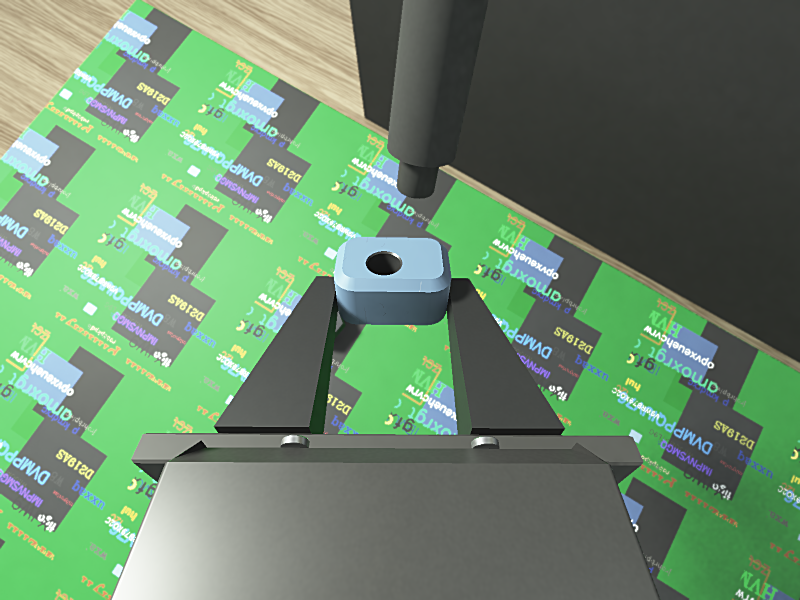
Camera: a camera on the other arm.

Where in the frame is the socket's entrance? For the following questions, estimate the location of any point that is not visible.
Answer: (384, 262)
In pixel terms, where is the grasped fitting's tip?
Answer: (415, 189)
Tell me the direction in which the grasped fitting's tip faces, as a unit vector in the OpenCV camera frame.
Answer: [-0.12, 0.71, 0.70]
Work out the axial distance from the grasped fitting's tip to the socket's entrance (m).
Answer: 0.027 m
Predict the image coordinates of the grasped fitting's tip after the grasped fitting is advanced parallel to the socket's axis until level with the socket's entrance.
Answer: (409, 281)
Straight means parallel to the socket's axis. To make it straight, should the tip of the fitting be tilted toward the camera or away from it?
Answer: The tip should be tilted 2° away from the camera.
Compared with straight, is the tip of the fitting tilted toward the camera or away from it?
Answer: The tip is tilted 2° toward the camera.
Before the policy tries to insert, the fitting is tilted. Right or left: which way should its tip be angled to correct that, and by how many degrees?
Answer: Right, 6 degrees
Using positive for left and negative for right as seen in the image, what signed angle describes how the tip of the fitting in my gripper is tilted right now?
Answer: 6°
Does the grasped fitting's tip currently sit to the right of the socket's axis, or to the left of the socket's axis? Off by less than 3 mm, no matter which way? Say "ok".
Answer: right
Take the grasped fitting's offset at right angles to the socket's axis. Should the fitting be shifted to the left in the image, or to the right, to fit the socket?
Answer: It should be shifted to the left.
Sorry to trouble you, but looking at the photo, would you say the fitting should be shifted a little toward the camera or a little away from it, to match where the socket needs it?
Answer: away
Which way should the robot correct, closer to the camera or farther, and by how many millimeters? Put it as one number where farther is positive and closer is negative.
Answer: +7 mm
